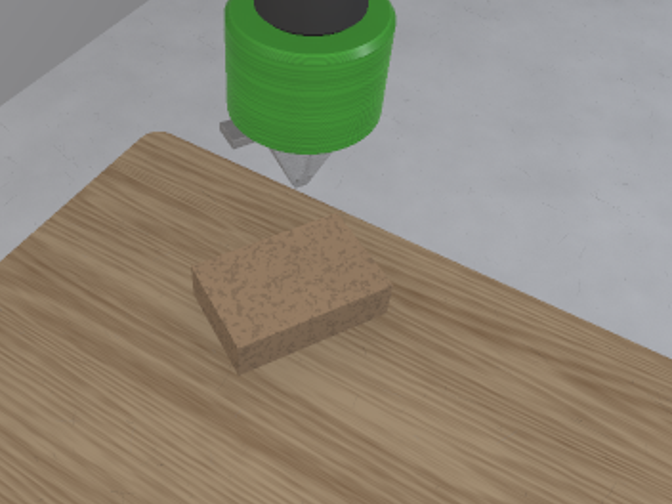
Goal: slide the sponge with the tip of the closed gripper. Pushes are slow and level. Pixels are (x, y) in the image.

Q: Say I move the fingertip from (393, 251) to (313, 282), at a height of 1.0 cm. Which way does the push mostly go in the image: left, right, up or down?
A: left

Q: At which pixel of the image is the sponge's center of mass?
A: (290, 290)

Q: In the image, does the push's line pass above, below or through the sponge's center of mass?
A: Through it

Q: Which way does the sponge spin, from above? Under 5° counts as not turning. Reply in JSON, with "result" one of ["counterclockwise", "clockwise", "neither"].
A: {"result": "neither"}
